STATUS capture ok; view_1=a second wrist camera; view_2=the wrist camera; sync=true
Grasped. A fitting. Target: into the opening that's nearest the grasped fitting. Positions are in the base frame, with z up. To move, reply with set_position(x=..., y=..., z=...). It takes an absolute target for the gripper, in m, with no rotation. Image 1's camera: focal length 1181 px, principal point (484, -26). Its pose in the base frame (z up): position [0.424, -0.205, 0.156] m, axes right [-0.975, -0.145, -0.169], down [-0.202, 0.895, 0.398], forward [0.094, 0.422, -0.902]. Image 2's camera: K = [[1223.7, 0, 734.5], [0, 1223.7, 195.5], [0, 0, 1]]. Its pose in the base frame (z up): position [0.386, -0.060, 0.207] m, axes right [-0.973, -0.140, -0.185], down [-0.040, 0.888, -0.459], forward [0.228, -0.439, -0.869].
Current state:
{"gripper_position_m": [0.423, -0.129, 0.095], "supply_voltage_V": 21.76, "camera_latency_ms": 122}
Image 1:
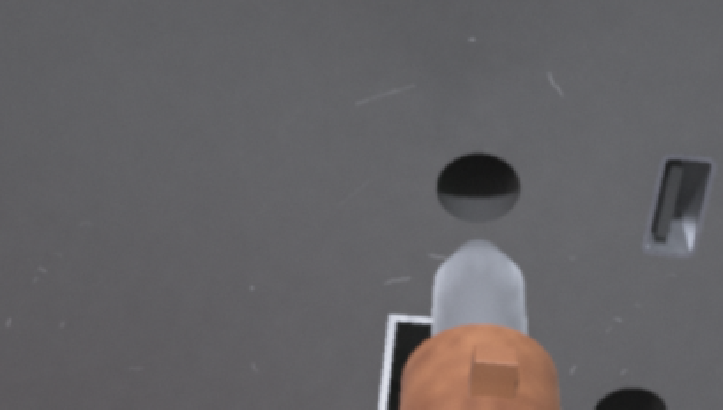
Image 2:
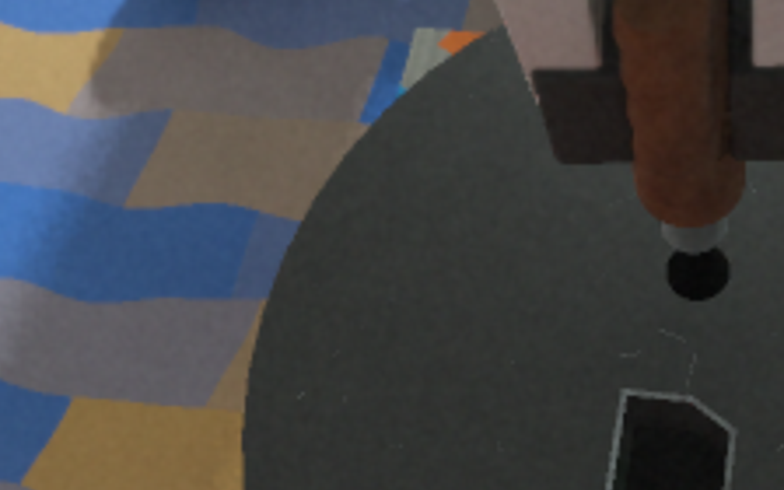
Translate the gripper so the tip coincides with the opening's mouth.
set_position(x=0.425, y=-0.129, z=0.083)
